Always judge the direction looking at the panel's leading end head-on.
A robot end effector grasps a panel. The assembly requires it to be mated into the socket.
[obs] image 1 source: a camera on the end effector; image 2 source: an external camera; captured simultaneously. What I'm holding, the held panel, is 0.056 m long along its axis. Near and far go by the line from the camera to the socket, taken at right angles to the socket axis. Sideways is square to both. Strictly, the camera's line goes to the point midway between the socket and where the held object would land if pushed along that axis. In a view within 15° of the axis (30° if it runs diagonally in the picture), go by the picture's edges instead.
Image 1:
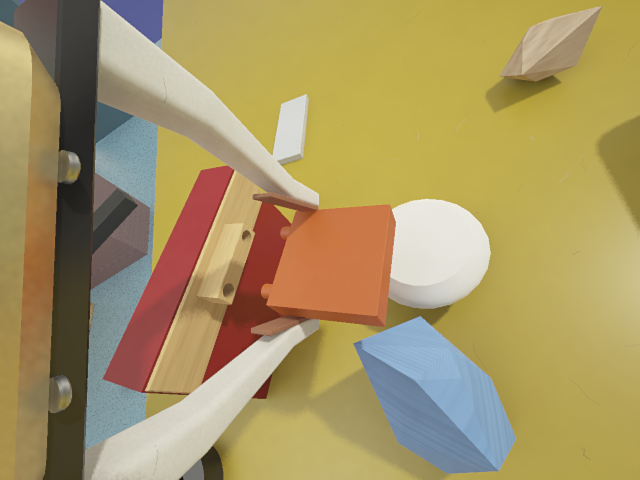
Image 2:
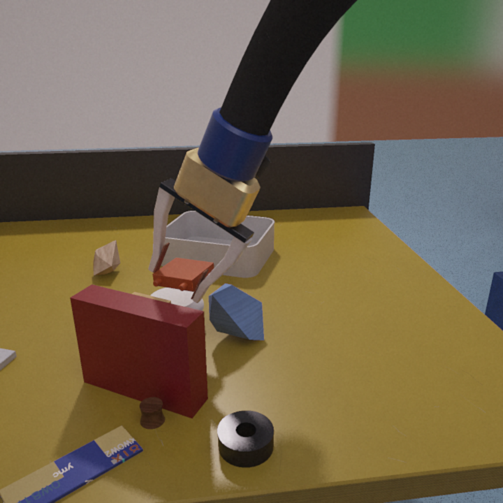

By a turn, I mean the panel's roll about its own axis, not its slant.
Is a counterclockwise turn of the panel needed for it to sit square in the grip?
No
